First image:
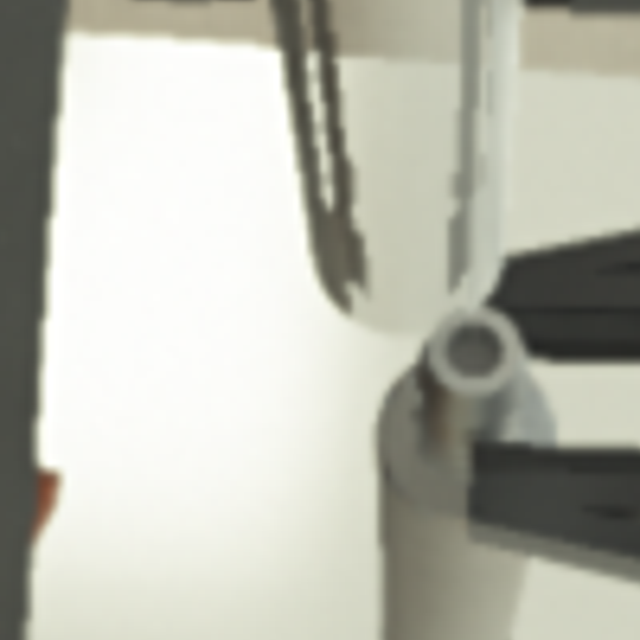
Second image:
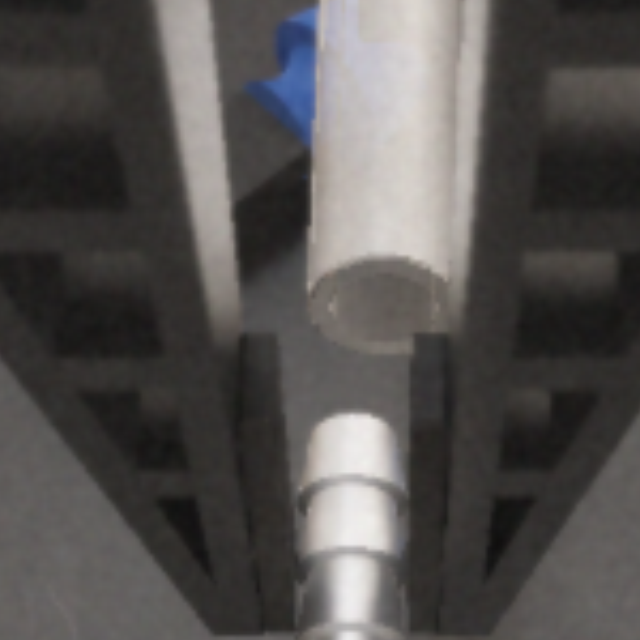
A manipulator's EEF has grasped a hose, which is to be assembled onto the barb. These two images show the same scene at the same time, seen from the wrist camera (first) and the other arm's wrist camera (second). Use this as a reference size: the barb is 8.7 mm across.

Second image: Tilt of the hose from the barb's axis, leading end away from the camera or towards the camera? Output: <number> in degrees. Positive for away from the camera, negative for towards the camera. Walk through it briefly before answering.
Leading end at (384, 309)
30 mm back along its center line: (388, 46)
If it were straight, that would be at (384, 41)
The difference has a component of 4.4 px away from the camera
At about 8.45 px/mm, that's 4.4 / 8.45 = 0.5 mm
Its tail end leans asin(0.5 / 30) = 1° that way, so its leading end points towards the camera
So: -1

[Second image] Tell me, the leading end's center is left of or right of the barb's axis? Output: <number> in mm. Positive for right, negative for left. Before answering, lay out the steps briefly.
Leading end at (384, 309), barb at (353, 439)
Gap along the axis ≈ 16.4 mm
Pushed straight on, it lands at (384, 474)
Its miss has a component of 31.2 px right
Scale that way ≈ 12.43 px/mm
Offset = 31.2 / 12.43 = 2.5 mm
So: 2.5

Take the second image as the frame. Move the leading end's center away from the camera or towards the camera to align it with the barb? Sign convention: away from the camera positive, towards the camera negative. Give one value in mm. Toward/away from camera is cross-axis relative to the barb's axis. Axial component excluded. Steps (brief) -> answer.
The second image: leading end at (384, 309), barb at (353, 439)
The first image: leading end at (406, 244), barb at (474, 350)
Let g be the gap along the axis, d the offset away from the second image's camera, and s the offset to the right in the second image
s ≈ 2.5 mm
In the second image it looks 11.0 mm out along the axis: 0.84 g - 0.55 d + 0.01 s = 11.0
In the first image it looks -5.3 mm across the axis (right is positive): -1.0 d - 0.08 s = -5.3
Solving: g = 16.4 mm, d = 5.1 mm
So: -5.1
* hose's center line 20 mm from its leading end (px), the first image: (401, 131)
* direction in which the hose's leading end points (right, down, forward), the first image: [0.02, 0.35, 0.93]
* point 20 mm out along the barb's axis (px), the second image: (354, 235)
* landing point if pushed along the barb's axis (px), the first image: (406, 315)

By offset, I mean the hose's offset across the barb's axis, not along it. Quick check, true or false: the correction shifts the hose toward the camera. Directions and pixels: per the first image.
True
